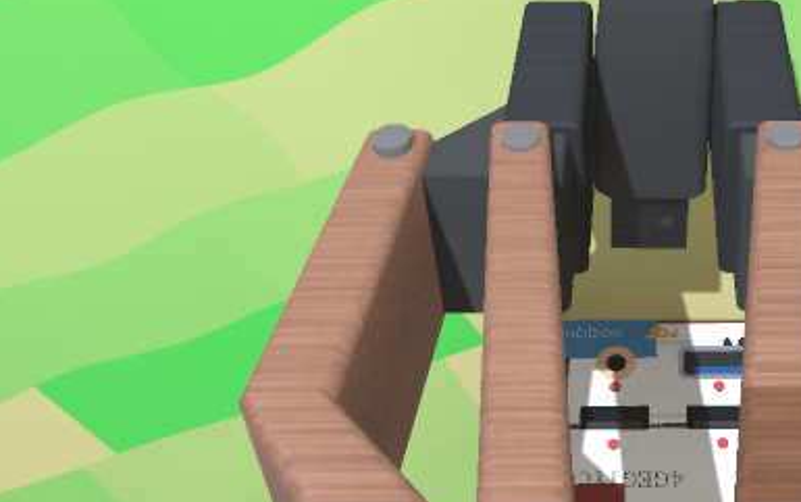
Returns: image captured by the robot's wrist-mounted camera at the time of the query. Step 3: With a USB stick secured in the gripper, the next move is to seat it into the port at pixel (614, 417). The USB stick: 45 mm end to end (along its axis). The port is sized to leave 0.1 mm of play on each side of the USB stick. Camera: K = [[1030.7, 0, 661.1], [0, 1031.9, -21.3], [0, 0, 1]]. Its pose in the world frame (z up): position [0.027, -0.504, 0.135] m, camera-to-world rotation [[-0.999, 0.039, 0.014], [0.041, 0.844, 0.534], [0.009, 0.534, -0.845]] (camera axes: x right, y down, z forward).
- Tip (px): (648, 239)
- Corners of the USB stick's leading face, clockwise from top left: (611, 229), (685, 231), (686, 250), (610, 249)
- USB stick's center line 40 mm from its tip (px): (655, 21)
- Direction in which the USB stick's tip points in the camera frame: [-0.03, 0.89, 0.46]
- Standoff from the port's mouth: 39.8 mm
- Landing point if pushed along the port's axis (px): (649, 397)
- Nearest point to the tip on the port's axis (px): (608, 259)

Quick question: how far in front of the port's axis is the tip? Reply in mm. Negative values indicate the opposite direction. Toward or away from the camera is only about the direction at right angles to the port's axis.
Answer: -3.9

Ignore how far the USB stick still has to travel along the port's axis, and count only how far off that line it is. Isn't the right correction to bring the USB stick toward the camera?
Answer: Yes

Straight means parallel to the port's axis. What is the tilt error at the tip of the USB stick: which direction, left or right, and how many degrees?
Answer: Left, 2°

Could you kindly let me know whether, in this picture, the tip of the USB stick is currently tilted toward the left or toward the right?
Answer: The tip is tilted toward the left.

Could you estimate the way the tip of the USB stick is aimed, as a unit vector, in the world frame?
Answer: [0.07, 0.99, 0.08]

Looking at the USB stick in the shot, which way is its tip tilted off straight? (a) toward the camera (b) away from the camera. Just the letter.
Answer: a

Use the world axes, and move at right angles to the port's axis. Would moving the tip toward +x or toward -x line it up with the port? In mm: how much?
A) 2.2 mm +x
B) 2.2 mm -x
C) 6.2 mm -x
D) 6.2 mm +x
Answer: D

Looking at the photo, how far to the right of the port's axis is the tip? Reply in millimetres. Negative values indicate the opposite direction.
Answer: 6.3

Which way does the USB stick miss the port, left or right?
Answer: right

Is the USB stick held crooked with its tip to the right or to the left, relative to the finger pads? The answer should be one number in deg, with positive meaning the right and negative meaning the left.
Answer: -2
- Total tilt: 5°
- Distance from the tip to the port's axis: 7.4 mm
